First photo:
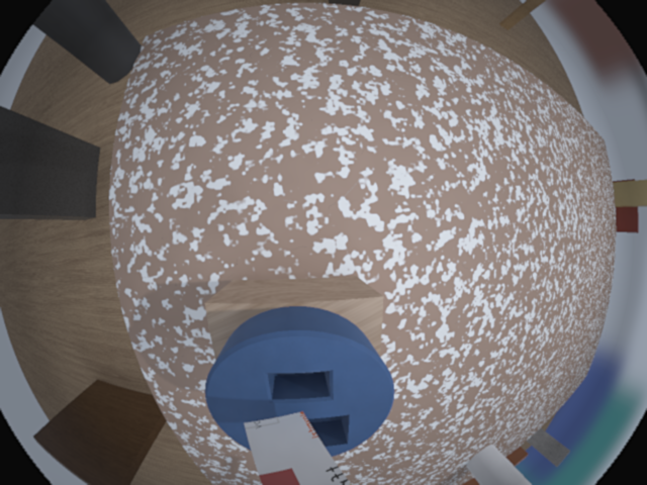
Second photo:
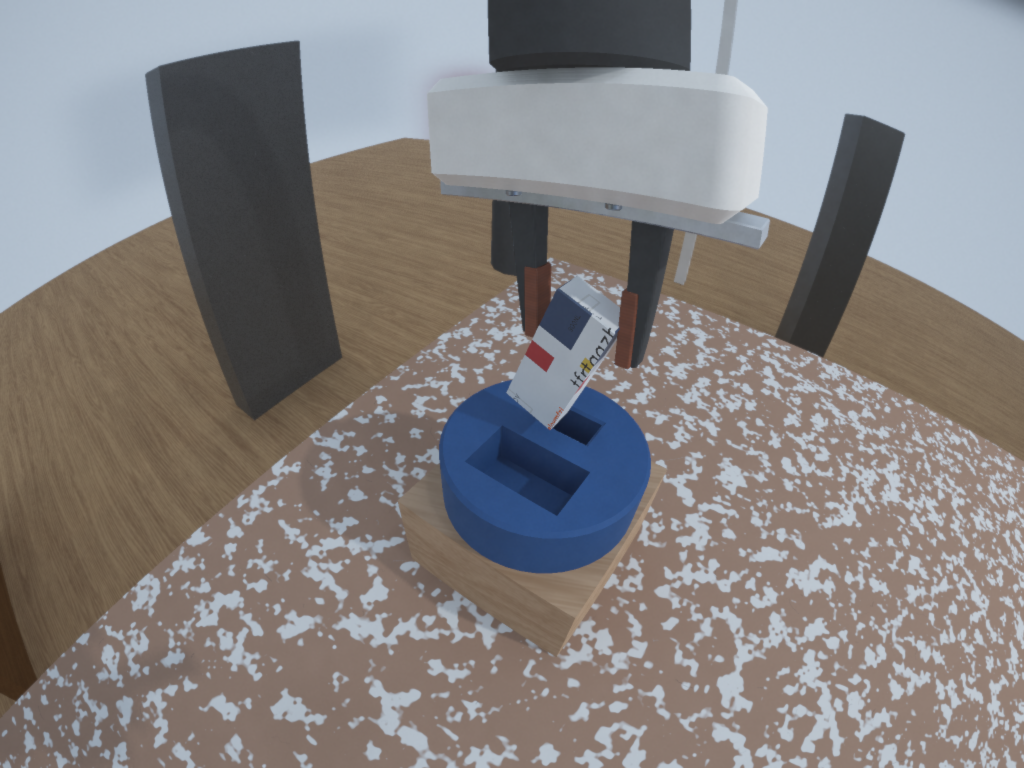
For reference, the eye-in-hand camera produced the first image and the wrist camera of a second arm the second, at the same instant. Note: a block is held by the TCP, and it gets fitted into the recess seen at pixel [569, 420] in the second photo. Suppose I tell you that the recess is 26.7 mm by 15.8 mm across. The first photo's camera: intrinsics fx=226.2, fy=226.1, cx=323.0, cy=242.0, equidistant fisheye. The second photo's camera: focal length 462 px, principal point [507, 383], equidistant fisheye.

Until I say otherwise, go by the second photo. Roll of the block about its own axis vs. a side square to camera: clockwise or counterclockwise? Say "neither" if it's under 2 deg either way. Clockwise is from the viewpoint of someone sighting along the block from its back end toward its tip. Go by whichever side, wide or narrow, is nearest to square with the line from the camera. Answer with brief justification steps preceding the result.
Across its tip, its midline runs from [516, 386] to [557, 420]
Square to the camera, that would run from [513, 389] to [560, 417]
So it's rolled about 13° clockwise
Final answer: clockwise

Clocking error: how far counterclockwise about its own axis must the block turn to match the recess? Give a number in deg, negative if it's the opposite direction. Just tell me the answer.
+2

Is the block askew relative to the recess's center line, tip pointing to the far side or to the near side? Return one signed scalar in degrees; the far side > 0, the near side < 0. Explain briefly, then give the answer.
If it were straight, the block would be seen about 48° from end-on
It's seen about 40° from end-on
Its back end leans 48 - 40 = 8° to the near side, so its tip points to the far side
Final answer: +8

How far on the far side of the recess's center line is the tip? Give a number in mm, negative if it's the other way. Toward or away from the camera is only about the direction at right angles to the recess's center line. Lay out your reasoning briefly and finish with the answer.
The second photo: tip at [536, 403], recess at [569, 420]
The first photo: tip at [275, 427], recess at [299, 388]
Let g be the gap along the axis, d the offset away from the second photo's camera, and s the offset to the right in the second photo
s ≈ -15.6 mm
In the second photo it looks 4.7 mm out along the axis: 0.72 g + 0.69 d + 0.04 s = 4.7
In the first photo it looks 18.0 mm out along the axis: 0.64 g - 0.68 d - 0.36 s = 18.0
Solving: g = 13.1 mm, d = -5.9 mm
Final answer: -5.9

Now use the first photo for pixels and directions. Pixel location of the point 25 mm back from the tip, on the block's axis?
[296, 472]

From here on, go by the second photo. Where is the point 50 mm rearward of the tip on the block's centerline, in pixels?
[582, 325]

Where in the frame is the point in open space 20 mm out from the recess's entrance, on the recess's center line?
[575, 387]

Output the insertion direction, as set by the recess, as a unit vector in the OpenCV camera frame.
[-0.04, 0.76, 0.64]

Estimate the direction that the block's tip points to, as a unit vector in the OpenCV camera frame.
[-0.28, 0.59, 0.76]

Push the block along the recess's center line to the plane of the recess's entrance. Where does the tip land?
[534, 424]

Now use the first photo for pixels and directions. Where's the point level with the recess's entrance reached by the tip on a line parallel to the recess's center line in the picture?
[276, 407]
